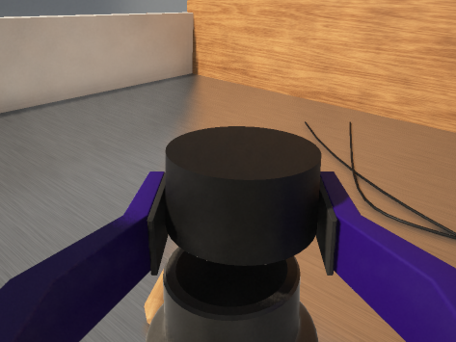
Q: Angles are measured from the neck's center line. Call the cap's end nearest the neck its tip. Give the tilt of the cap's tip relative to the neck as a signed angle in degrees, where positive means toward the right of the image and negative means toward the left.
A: -2°

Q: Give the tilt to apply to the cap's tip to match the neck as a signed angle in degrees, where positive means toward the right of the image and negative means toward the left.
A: +2°

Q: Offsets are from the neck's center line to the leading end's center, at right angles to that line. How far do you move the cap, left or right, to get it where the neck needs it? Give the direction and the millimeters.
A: 3.1 mm left

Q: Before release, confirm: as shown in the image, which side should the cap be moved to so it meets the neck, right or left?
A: Left

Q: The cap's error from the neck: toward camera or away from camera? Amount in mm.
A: Away from camera, 1.4 mm.

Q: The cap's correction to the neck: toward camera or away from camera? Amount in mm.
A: Toward camera, 1.4 mm.

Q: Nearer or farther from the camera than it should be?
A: farther
